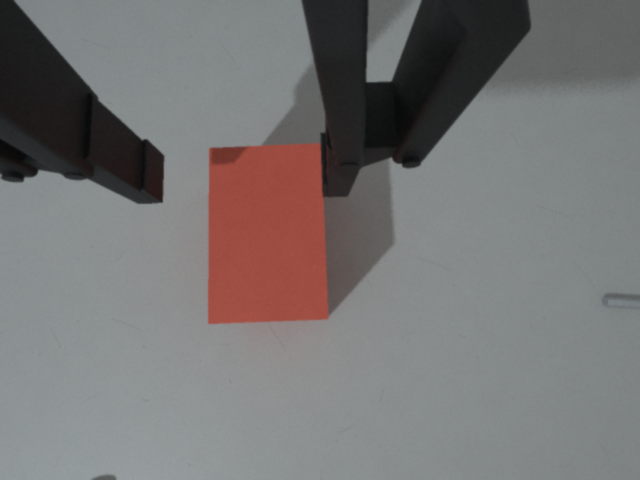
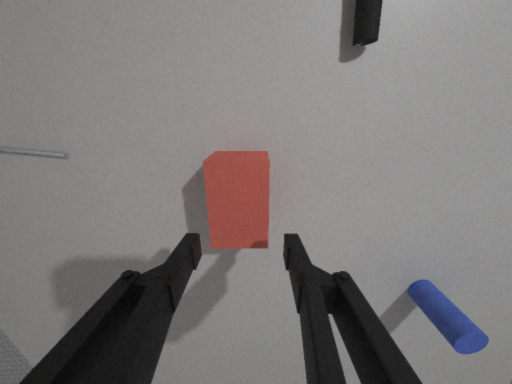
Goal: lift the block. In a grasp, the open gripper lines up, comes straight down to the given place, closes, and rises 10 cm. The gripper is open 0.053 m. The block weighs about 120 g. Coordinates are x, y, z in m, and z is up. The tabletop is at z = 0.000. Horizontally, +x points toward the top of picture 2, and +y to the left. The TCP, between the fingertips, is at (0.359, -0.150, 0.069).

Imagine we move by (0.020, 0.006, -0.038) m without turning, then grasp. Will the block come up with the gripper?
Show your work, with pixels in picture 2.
Open fingertips: (203, 194) and (271, 194)
Their height above the table: 0.030 m
Way in: clear.
The fingers overlap it by 0.014 m from their tips.
Width at the pads: 0.044 m
Once gripped, the pads press on it head-on.
Weight: about 120 g
Center of mass: (240, 197), 0.006 m horizontally from the middle of where it's gripped
The pads can hold that.
Answer: Yes

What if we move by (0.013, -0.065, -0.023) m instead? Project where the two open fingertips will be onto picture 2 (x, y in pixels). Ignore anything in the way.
(297, 210) and (370, 210)

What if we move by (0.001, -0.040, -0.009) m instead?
(262, 235) and (340, 235)

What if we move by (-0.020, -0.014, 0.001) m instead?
(224, 270) and (303, 270)

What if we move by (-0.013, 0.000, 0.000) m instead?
(202, 261) and (282, 261)

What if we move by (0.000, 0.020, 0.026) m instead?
(149, 273) and (250, 273)

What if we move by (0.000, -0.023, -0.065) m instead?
(242, 203) and (299, 204)

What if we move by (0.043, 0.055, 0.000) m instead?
(97, 180) and (190, 180)

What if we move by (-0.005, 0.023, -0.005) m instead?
(169, 246) and (247, 246)
